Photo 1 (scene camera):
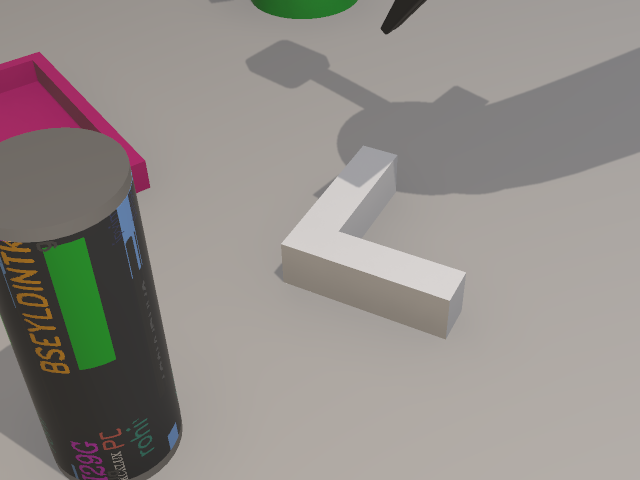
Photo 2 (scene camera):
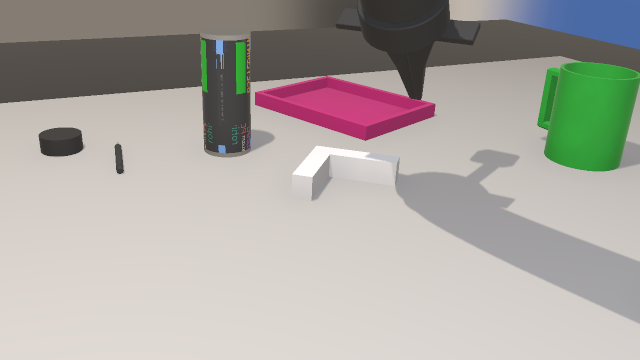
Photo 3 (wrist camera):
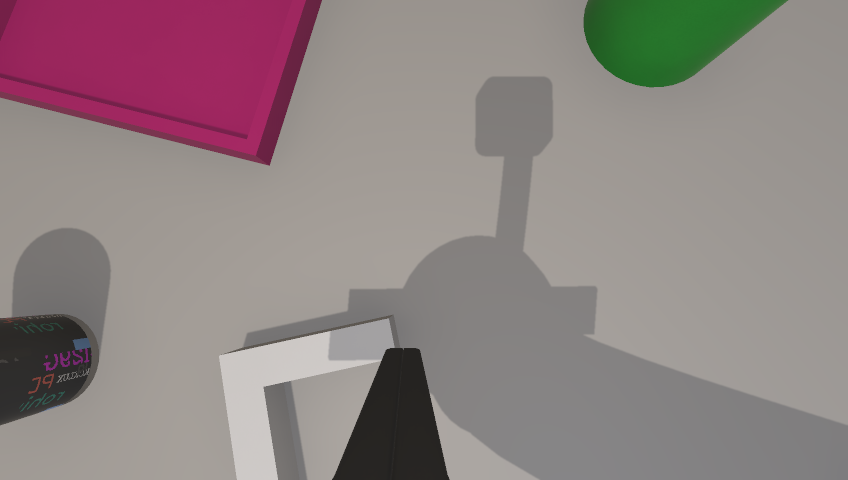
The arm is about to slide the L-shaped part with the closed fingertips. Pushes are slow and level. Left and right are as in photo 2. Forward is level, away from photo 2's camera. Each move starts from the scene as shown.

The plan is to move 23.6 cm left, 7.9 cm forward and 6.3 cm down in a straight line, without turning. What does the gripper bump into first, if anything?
The can

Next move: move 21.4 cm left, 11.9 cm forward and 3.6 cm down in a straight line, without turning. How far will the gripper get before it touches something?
About 16.7 cm

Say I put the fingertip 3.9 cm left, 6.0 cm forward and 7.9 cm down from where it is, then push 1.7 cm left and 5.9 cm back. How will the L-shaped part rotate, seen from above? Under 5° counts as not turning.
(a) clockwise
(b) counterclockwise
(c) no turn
a

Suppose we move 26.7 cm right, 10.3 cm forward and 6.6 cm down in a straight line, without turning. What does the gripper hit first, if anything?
The mug

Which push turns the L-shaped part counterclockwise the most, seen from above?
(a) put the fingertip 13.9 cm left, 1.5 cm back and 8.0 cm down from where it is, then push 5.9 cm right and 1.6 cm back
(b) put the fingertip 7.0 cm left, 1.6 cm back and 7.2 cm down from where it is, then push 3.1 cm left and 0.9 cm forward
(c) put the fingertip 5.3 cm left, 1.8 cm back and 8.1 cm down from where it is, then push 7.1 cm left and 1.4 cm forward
(a)

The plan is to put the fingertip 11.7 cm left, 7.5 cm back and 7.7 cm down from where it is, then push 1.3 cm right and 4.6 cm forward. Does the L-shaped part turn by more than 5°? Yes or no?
Yes
